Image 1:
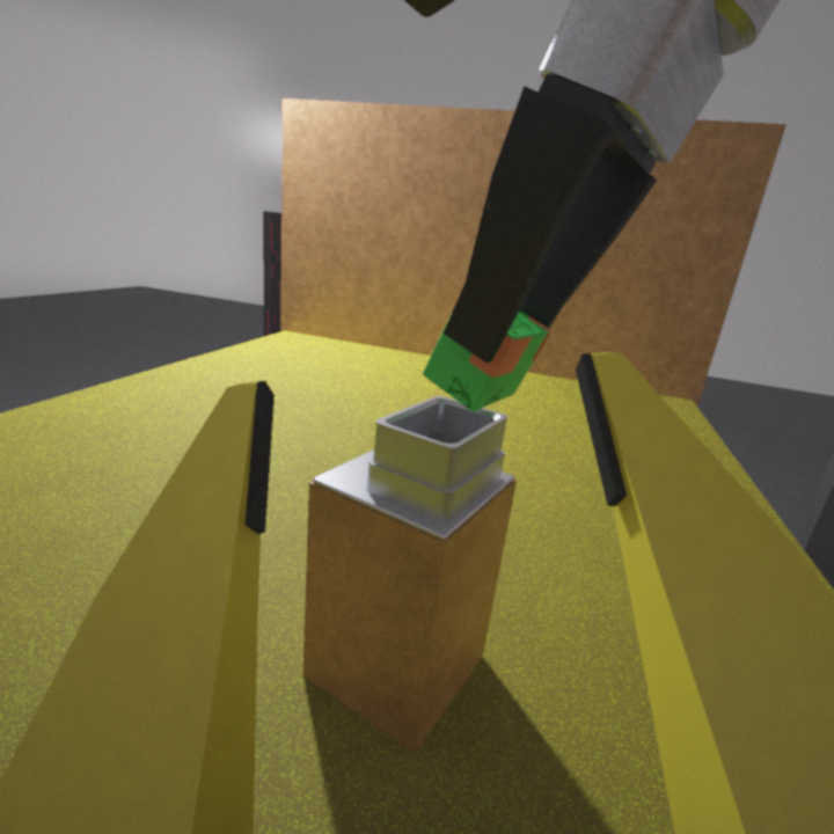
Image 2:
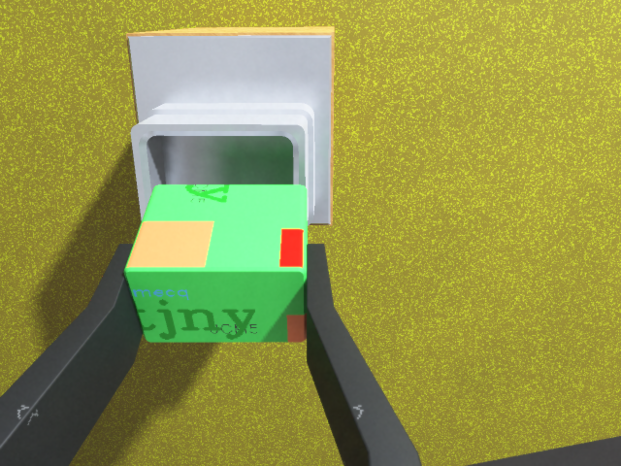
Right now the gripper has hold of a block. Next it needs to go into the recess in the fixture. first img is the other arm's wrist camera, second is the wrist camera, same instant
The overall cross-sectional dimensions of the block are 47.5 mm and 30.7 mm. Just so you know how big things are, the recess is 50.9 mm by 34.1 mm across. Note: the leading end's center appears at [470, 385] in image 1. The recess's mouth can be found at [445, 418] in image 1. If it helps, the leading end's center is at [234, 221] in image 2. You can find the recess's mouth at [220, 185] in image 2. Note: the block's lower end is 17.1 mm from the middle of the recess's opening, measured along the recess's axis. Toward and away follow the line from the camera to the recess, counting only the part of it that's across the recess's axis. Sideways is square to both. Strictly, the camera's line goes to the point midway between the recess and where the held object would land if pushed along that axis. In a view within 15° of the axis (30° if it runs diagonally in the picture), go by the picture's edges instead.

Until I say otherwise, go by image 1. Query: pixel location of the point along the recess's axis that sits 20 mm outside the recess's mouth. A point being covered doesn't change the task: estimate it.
[450, 378]
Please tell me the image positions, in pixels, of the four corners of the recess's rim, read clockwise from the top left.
[386, 421], [441, 398], [498, 415], [450, 443]
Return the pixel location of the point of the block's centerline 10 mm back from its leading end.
[479, 367]
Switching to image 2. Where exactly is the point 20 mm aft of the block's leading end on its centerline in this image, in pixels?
[227, 265]
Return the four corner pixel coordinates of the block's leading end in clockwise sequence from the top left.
[155, 185], [304, 185], [305, 254], [171, 254]
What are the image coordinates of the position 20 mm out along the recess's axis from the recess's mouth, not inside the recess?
[208, 203]
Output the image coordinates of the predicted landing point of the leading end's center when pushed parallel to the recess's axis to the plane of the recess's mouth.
[242, 205]
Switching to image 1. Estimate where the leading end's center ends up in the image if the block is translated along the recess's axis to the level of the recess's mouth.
[465, 418]
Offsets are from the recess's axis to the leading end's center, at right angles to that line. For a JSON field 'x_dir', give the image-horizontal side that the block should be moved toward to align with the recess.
left
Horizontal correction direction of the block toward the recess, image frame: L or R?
L
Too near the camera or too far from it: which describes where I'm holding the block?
Too far from it.
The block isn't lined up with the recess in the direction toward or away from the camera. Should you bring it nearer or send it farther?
Nearer
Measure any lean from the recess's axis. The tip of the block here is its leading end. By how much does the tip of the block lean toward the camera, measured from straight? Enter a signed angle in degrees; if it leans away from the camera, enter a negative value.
-7.0°
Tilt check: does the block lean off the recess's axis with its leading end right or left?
left
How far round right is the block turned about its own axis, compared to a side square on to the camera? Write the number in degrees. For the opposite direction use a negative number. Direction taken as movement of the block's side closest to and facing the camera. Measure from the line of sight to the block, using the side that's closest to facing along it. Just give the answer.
-19.1
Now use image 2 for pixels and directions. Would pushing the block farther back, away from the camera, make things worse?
Yes
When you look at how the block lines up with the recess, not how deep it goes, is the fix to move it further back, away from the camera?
No
